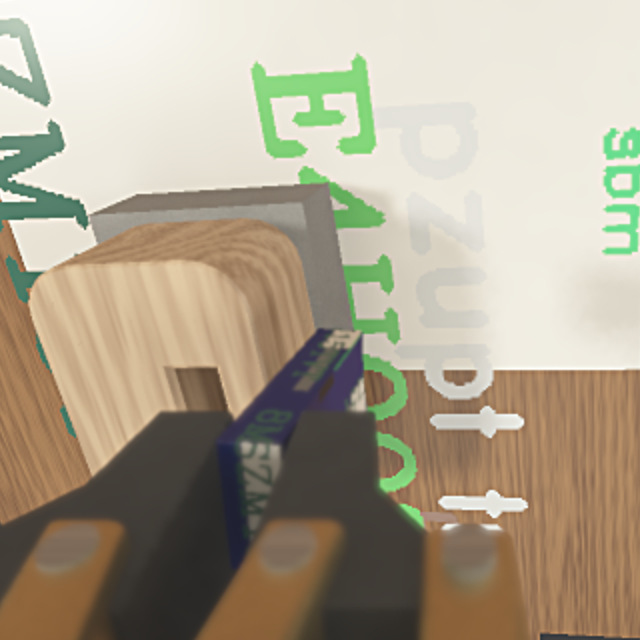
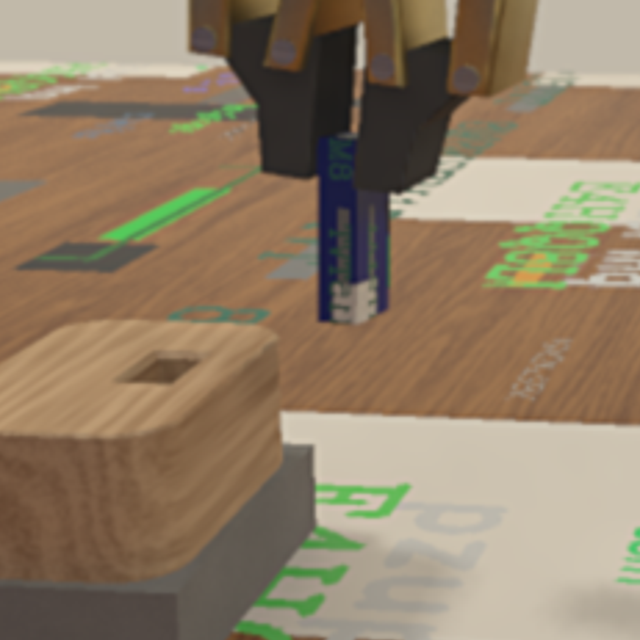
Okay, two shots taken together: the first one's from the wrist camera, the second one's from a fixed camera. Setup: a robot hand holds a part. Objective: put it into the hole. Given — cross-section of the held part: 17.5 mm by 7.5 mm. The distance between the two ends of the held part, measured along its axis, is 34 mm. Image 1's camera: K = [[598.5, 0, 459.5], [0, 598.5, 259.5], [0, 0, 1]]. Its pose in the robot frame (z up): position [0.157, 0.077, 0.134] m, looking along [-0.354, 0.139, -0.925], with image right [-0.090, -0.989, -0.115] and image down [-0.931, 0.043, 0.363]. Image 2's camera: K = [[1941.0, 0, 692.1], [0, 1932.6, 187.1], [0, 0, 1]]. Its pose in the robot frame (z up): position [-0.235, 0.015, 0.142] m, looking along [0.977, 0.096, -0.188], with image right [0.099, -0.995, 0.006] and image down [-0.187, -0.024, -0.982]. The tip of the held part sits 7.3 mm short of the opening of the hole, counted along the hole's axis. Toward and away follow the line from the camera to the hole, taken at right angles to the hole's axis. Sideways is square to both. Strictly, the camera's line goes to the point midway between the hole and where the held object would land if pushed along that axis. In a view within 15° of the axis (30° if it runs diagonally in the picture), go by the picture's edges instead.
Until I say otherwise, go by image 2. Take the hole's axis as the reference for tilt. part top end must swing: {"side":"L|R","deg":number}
{"side":"L","deg":2}
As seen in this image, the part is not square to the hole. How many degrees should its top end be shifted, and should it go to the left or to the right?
2 degrees, to the left
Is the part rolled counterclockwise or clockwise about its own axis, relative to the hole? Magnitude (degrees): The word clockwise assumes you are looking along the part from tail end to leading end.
5° clockwise
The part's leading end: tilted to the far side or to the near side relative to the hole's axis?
Near side
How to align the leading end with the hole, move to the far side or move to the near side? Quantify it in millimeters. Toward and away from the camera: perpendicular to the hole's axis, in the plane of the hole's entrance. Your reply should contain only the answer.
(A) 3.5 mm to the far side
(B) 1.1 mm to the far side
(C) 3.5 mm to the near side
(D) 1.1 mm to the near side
D
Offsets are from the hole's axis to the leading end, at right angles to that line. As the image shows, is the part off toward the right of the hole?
Yes
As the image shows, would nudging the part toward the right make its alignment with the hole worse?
Yes
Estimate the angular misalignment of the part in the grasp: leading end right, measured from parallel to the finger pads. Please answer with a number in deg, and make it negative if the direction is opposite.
7
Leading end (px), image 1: [342, 377]
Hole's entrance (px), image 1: [204, 412]
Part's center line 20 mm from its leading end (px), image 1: [298, 443]
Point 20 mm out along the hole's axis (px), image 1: [142, 485]
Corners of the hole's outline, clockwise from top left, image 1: [170, 371], [214, 370], [236, 452], [195, 452]
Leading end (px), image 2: [354, 316]
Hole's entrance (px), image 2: [162, 366]
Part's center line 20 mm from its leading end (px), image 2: [354, 209]
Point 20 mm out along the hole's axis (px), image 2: [157, 259]
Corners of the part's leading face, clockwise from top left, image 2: [317, 322], [352, 308], [389, 310], [356, 324]
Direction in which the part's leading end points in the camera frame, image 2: [-0.02, 1.00, 0.09]
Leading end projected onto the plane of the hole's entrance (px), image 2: [355, 354]
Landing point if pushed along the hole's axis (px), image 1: [354, 355]
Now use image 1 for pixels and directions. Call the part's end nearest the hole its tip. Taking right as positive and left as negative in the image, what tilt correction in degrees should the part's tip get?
-4°
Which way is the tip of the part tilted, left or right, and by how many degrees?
Right, 4 degrees
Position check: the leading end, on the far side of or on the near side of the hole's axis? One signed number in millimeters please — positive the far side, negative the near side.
-30.3
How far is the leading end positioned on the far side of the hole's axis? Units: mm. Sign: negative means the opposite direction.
-30.3
